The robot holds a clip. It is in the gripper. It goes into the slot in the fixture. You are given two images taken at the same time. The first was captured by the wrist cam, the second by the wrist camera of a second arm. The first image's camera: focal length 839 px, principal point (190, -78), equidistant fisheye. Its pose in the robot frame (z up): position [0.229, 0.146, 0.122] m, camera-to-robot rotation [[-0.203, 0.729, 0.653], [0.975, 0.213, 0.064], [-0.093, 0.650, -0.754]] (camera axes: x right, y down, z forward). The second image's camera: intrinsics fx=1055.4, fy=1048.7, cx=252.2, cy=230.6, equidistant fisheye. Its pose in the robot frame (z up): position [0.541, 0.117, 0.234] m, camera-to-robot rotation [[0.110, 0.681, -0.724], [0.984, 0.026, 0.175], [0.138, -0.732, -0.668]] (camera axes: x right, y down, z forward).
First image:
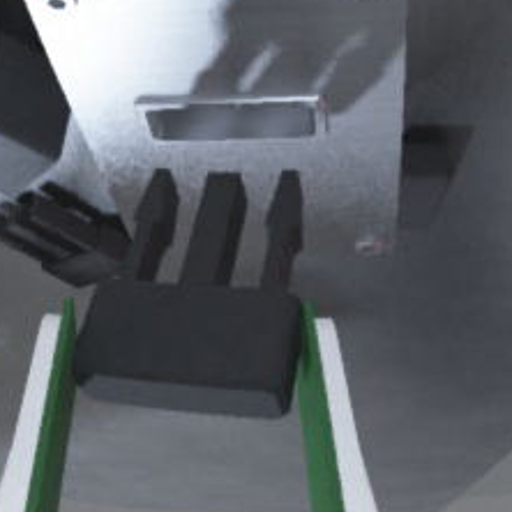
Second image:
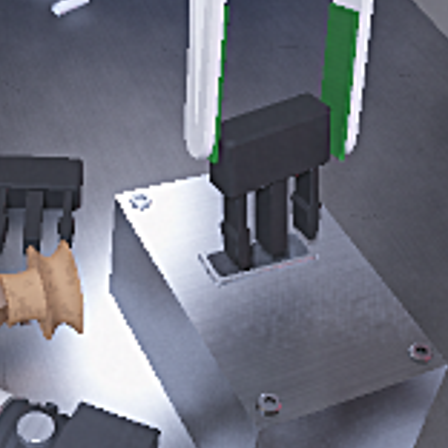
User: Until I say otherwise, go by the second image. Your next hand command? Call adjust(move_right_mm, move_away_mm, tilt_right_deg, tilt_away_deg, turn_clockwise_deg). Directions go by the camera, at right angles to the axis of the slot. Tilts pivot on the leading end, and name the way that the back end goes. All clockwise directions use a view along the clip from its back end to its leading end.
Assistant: adjust(-2.9, 4.8, 10, -4, 5)
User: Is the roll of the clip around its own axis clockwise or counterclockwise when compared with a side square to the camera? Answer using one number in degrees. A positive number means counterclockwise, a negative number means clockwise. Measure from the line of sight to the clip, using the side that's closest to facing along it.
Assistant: 33
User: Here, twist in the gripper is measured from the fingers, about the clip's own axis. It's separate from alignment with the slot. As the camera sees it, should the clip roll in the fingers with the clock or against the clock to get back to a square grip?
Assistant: with the clock
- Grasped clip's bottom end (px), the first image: (229, 185)
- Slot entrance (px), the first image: (230, 124)
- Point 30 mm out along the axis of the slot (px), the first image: (217, 288)
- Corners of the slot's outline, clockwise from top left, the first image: (142, 109), (314, 104), (316, 137), (153, 141)
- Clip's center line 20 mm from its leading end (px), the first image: (204, 284)
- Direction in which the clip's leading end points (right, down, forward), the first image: [0.21, -0.53, 0.82]
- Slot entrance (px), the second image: (258, 254)
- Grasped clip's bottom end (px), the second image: (271, 245)
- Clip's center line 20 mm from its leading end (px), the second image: (270, 182)
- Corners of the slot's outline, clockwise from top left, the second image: (204, 255), (295, 231), (311, 253), (219, 278)
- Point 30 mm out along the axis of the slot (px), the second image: (275, 168)
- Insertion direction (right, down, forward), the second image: [-0.14, 0.73, 0.67]
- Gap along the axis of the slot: 8.5 mm
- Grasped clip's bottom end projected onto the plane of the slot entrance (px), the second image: (266, 268)
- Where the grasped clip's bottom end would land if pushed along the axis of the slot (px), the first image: (232, 143)
